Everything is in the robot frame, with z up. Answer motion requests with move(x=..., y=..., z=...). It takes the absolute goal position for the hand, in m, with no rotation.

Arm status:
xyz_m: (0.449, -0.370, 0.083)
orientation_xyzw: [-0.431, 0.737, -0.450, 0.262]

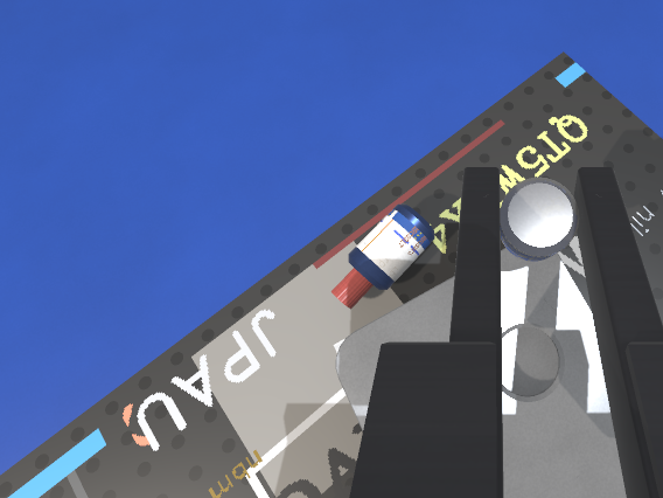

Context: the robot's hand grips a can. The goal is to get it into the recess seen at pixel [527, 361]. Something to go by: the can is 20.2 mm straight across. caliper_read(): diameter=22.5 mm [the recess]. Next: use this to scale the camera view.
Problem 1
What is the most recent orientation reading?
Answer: [-0.431, 0.737, -0.450, 0.262]
